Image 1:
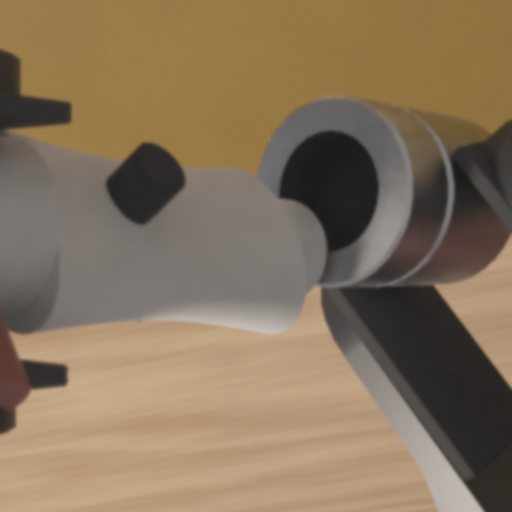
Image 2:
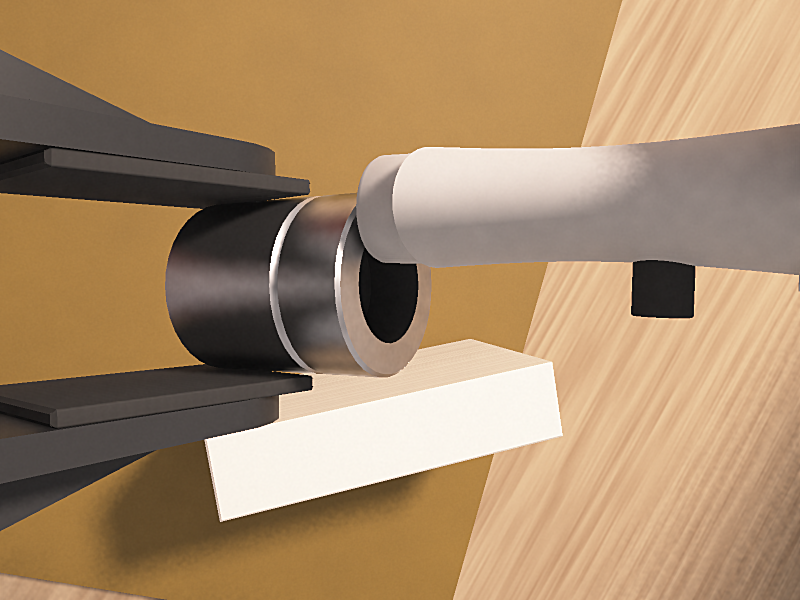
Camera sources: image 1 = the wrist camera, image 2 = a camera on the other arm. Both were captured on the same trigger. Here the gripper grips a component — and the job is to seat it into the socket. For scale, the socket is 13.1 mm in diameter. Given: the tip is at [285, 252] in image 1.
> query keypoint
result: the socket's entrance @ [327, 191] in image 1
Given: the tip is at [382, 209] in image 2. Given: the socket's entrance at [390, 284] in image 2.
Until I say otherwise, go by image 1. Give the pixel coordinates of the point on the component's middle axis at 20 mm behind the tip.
[162, 241]

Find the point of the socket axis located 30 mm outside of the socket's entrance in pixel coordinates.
[127, 175]

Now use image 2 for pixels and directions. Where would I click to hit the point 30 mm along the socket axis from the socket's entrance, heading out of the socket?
[675, 280]

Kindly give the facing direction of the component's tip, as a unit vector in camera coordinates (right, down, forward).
[-0.88, -0.04, 0.47]

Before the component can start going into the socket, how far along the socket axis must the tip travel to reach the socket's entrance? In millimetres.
0 mm

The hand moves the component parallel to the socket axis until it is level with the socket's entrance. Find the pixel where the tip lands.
[379, 209]

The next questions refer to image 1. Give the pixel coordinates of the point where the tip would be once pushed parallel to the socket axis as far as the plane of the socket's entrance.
[288, 252]

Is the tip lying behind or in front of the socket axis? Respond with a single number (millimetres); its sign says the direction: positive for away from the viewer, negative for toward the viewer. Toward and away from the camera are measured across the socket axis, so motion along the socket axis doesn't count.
5

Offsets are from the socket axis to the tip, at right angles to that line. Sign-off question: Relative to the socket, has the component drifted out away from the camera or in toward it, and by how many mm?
Out away from the camera, 5 mm

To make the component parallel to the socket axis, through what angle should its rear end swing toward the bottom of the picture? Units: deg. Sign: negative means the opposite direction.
3

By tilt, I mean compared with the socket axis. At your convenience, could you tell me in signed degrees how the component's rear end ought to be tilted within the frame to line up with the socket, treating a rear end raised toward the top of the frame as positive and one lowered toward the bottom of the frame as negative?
-3°

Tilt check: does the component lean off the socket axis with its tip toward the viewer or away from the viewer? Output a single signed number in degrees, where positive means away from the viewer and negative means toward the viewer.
1
